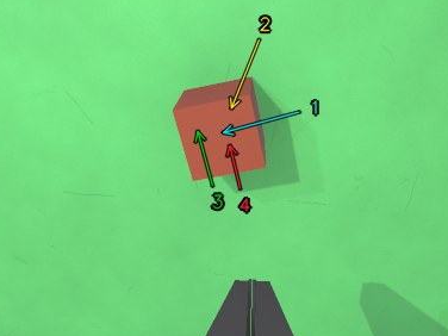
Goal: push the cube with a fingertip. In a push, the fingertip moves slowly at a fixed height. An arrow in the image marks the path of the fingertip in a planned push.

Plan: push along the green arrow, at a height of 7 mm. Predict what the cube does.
It slides, and turns clockwise by about 30° (seen from above).
